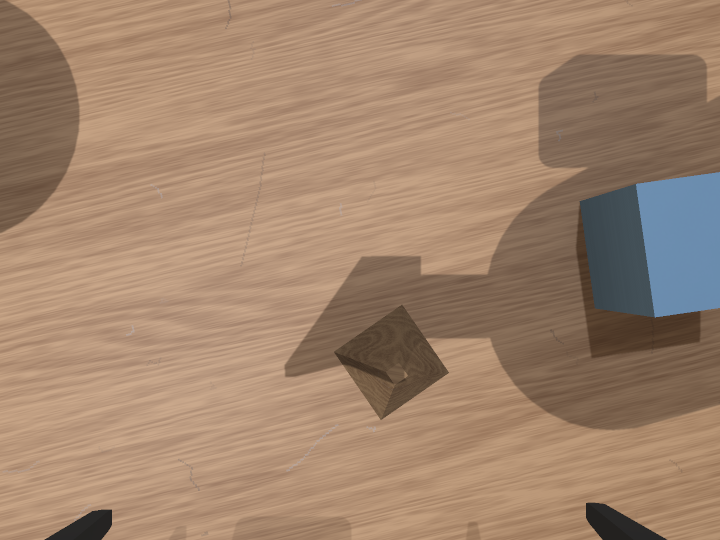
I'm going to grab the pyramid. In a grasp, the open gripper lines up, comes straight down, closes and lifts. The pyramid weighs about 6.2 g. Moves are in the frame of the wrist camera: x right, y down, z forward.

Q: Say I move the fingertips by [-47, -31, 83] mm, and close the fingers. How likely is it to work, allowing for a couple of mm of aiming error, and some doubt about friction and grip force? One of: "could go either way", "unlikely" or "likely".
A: unlikely

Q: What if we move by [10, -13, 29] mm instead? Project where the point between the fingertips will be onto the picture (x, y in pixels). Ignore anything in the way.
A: [390, 418]

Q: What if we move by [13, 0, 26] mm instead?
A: [401, 470]

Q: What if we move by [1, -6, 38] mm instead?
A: [358, 436]
